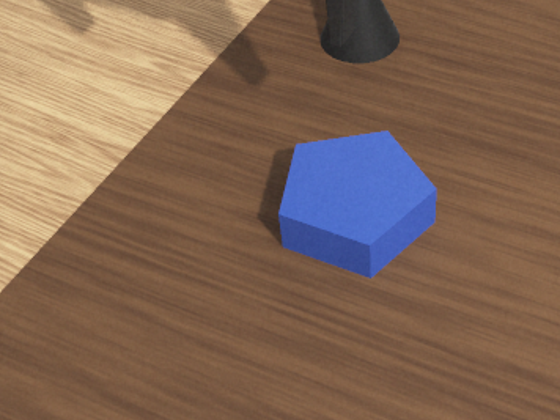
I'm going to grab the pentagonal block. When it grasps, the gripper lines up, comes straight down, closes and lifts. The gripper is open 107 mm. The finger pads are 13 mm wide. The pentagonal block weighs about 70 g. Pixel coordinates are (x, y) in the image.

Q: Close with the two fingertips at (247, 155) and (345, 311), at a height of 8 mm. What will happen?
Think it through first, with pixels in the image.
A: Way in: clear.
The fingers overlap it by 15 mm from their tips.
They meet a corner or a slope.
That's too steep for friction to hold.
Answer: It slips out as the fingers close.
